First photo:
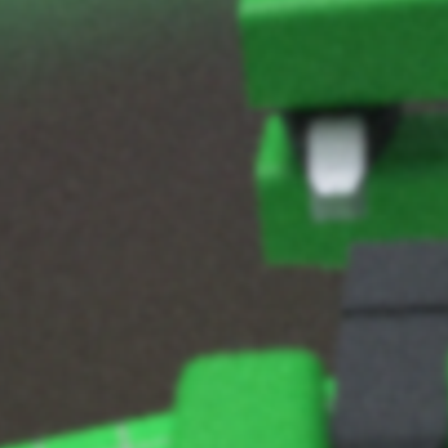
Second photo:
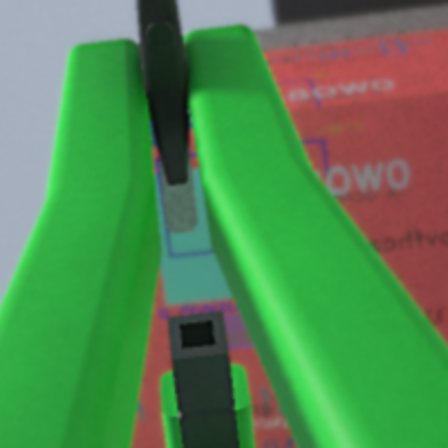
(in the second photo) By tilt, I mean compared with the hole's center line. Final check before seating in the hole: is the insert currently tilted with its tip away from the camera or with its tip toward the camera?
It is tilted with its tip 3° toward the camera.
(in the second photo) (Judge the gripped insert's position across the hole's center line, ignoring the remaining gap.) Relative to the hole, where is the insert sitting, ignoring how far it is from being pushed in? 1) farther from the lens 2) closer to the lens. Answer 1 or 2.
1
